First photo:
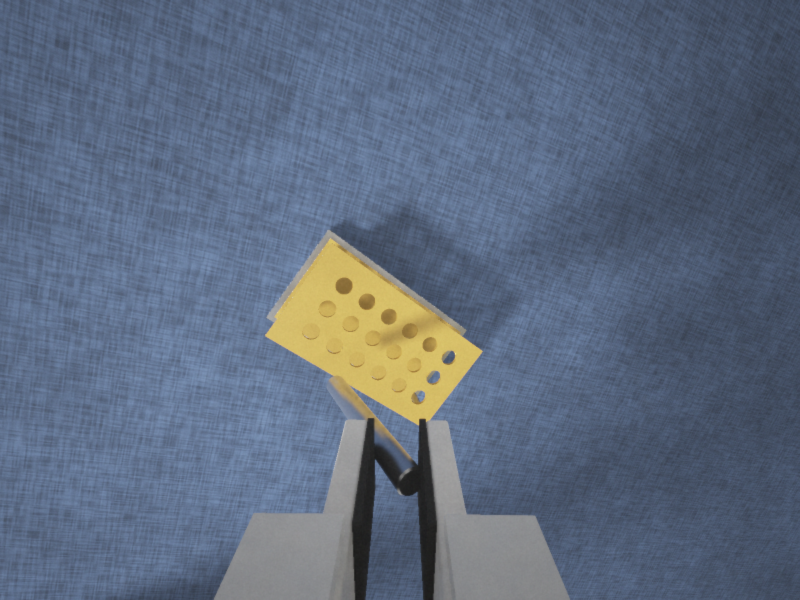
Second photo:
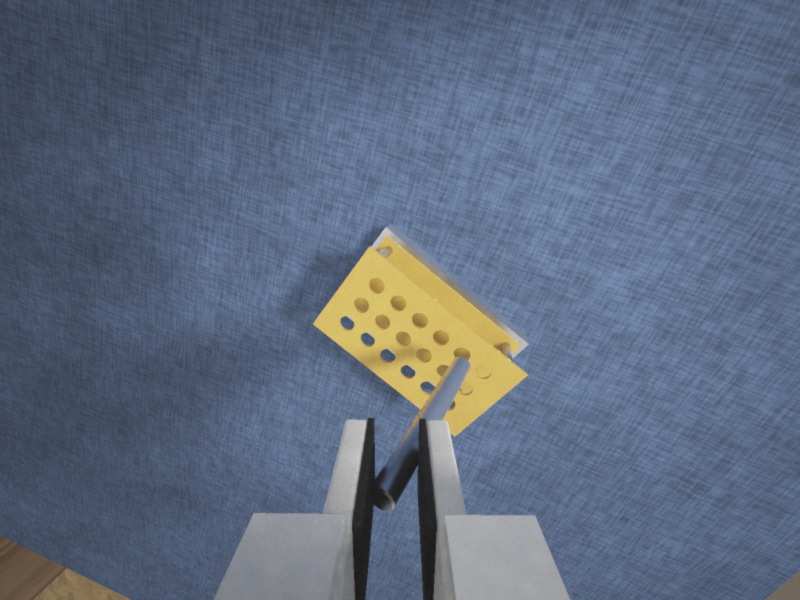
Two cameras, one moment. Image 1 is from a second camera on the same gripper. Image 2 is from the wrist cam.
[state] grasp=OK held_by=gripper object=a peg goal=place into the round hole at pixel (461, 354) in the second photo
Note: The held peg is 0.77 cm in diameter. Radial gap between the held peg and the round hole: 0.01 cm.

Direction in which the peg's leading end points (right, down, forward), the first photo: [-0.44, -0.15, 0.88]
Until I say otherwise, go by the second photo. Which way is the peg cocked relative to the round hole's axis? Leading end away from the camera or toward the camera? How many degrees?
Toward, 4 degrees
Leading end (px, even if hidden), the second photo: (461, 364)
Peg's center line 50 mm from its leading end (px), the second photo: (408, 453)
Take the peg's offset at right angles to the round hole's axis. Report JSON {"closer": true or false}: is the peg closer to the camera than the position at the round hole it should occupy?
{"closer": true}
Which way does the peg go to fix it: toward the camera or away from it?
Away from the camera, 8 mm.
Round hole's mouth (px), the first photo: (334, 345)
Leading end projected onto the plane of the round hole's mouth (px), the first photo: (334, 361)
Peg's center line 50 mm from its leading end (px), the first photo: (384, 448)
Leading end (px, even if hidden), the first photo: (335, 384)
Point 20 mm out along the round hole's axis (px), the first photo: (336, 363)
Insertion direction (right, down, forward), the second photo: [0.21, -0.33, 0.92]
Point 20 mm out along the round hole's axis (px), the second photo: (459, 377)
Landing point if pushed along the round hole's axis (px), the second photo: (464, 339)
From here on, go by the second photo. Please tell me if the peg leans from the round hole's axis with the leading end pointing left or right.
Right
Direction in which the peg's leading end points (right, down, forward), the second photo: [0.45, -0.36, 0.82]
